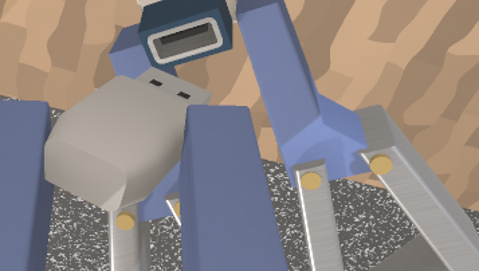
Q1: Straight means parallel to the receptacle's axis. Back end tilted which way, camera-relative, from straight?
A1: Toward the camera.
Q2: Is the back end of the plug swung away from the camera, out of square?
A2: No
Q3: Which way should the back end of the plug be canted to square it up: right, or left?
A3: It should be canted right.
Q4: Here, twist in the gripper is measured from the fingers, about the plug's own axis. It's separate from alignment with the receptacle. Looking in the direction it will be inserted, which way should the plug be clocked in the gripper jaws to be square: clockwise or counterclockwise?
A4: Counterclockwise
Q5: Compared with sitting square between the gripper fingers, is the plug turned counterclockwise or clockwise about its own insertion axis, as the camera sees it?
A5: Clockwise
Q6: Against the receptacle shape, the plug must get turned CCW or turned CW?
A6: CCW
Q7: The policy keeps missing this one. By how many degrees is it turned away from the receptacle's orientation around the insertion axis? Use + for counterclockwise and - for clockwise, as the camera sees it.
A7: -35°
